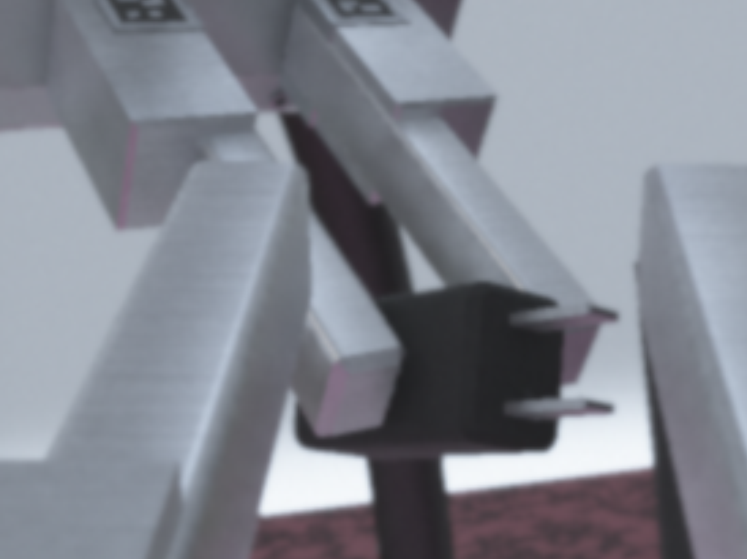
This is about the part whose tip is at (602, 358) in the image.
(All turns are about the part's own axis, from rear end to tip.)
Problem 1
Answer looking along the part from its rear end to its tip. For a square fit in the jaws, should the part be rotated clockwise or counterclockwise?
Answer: clockwise
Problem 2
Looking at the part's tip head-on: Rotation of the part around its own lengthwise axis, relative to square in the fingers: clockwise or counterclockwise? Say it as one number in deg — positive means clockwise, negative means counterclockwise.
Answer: 17.5
